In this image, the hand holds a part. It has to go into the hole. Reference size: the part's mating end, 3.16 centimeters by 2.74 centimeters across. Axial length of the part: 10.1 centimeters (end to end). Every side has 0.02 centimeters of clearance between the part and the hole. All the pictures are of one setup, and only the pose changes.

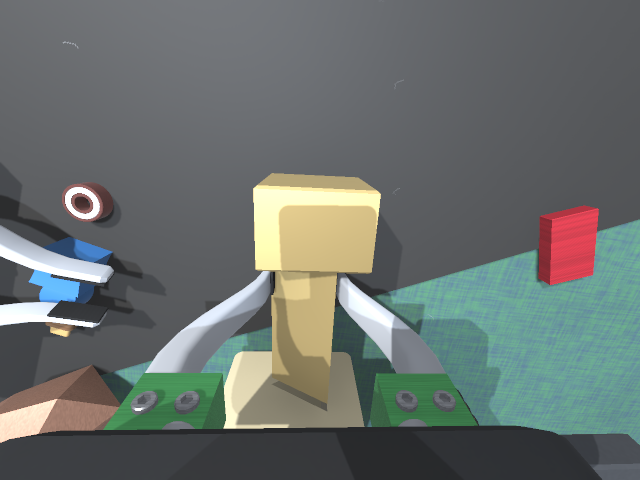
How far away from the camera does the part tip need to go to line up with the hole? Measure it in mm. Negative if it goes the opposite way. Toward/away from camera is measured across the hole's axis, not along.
0.0
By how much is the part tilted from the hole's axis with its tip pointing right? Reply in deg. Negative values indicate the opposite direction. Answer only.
0.0
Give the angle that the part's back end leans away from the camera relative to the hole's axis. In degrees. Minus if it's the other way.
0.0
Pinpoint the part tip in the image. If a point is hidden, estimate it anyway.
[307, 379]
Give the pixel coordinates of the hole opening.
[307, 384]
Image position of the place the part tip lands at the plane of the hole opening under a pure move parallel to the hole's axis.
[307, 384]

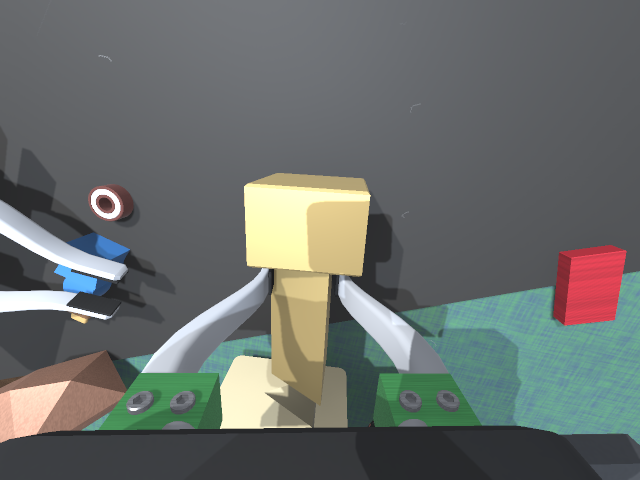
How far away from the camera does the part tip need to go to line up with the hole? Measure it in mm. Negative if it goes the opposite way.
-0.6
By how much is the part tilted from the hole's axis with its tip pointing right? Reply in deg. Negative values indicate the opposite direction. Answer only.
3.2
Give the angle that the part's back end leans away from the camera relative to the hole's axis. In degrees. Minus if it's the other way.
0.8
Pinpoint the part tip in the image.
[306, 379]
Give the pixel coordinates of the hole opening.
[298, 397]
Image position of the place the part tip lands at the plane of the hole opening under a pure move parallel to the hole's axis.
[304, 396]

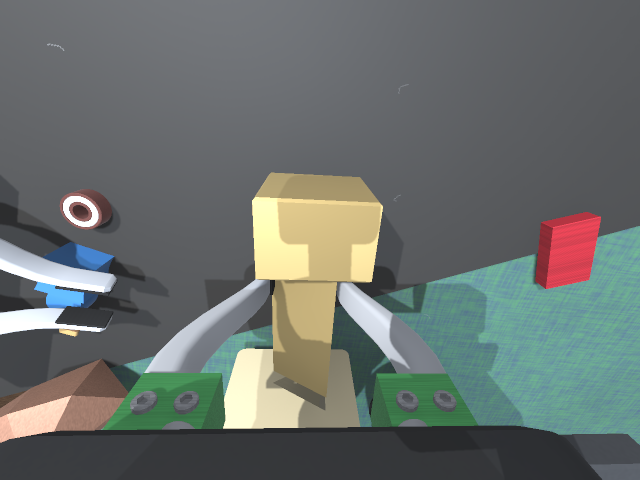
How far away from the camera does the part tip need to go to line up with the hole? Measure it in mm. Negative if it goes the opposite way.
0.0
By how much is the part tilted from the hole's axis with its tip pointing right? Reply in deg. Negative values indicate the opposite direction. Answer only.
-0.1
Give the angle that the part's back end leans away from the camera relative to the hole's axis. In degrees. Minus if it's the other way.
0.0
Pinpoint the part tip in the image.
[307, 372]
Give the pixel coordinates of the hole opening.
[307, 382]
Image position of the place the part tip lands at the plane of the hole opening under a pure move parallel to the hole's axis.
[307, 382]

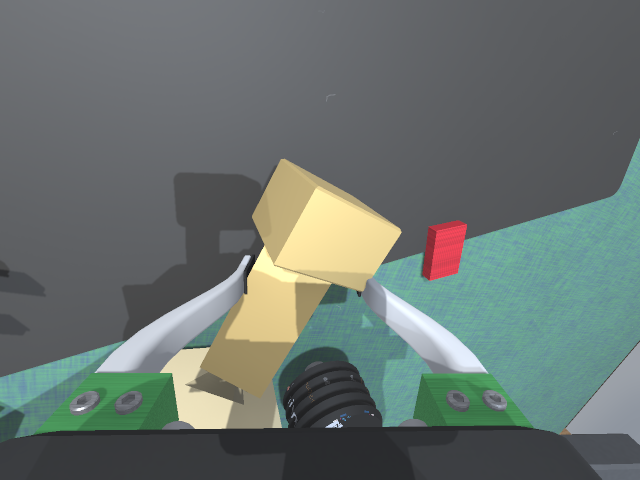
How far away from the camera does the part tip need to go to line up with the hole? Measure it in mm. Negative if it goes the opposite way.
7.2
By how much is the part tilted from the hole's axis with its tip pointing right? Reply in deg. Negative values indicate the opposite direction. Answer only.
-17.9
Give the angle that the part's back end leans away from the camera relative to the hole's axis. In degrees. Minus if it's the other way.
2.5
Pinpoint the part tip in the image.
[236, 371]
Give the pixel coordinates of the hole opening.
[223, 380]
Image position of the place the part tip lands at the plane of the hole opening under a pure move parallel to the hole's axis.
[233, 391]

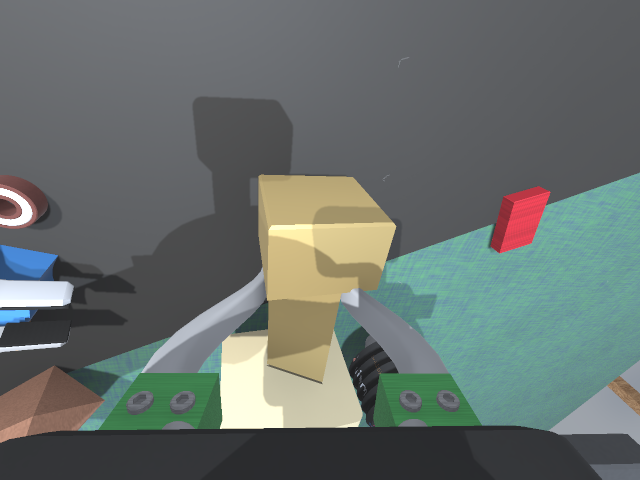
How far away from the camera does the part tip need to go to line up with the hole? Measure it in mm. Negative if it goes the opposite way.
-0.1
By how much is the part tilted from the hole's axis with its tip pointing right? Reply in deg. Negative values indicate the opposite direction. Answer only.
0.1
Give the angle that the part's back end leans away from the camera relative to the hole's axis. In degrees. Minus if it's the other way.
0.2
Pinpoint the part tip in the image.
[299, 359]
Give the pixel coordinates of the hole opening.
[299, 360]
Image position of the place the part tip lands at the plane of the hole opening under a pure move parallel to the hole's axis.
[299, 360]

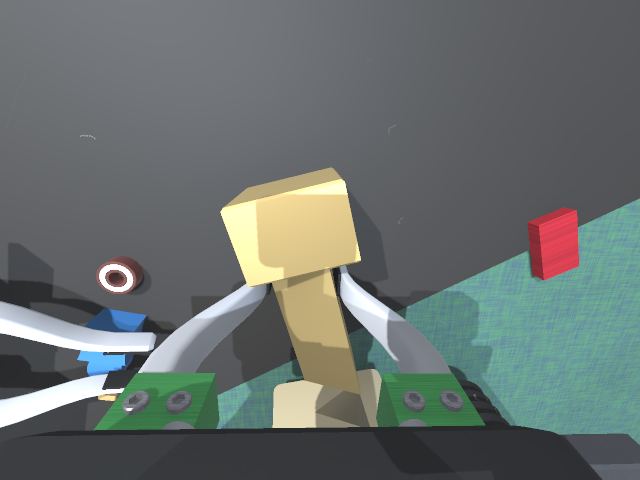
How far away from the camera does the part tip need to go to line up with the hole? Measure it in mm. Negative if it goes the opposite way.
5.4
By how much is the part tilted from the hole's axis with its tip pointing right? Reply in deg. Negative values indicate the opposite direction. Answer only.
9.1
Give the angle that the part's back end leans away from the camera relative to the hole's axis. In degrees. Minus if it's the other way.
-1.1
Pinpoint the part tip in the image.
[339, 374]
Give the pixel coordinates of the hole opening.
[346, 406]
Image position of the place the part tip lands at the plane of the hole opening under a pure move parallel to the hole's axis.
[342, 415]
